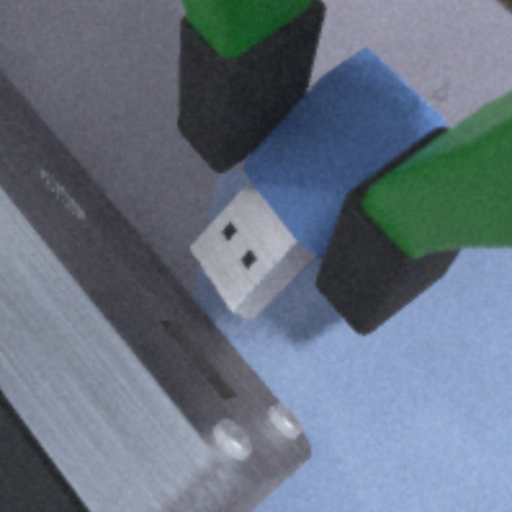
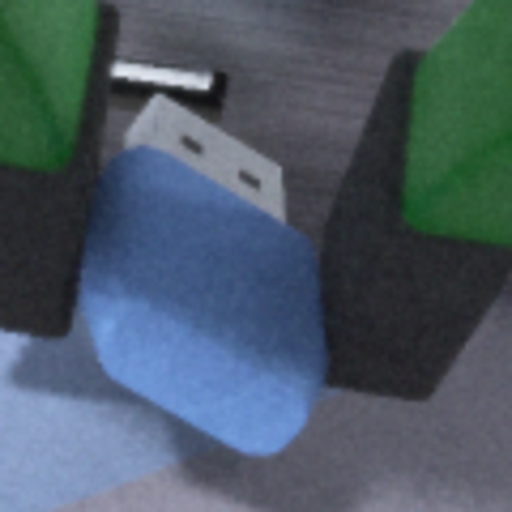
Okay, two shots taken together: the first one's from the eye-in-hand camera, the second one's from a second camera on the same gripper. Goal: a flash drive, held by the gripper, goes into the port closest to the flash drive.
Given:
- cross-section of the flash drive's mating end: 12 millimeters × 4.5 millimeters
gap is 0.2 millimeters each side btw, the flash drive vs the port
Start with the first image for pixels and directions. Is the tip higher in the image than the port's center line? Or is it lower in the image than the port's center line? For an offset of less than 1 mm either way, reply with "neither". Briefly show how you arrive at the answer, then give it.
Tip at [219, 284], port at [198, 358]
Gap along the axis ≈ 8.1 mm
Pushed straight in, it lands at [175, 328]
Its miss has a component of 37.4 px up in the image
Scale that way ≈ 8.14 px/mm
Offset = 37.4 / 8.14 = 4.6 mm
Answer: Higher
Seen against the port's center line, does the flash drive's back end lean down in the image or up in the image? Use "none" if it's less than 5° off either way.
none
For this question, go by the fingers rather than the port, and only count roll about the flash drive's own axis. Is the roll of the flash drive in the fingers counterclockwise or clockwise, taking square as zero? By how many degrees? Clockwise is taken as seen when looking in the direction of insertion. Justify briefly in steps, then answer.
Across its tip, its midline runs from [199, 253] to [241, 317]
Square in the fingers, that would run from [188, 249] to [252, 319]
So it's rolled about 25° clockwise
Answer: 25° clockwise
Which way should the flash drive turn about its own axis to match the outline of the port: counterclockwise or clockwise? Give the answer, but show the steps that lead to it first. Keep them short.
Across its tip, its midline runs from [199, 253] to [241, 317]
Matched to the port, that would run from [188, 249] to [252, 319]
So it's rolled about 25° clockwise
Answer: Counterclockwise
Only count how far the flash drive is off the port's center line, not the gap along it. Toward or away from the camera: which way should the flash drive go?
Toward the camera
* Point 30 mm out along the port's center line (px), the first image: [374, 185]
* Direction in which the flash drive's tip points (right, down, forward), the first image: [-0.64, 0.72, 0.27]
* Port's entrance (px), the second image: [150, 88]
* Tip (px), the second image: [204, 150]
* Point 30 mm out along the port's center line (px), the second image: [124, 286]
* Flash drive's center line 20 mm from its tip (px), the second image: [203, 281]
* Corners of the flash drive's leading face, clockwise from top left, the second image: [157, 90], [283, 167], [249, 207], [125, 132]
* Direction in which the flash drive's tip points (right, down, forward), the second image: [0.12, -0.53, 0.84]
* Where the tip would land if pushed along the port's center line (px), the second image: [207, 102]
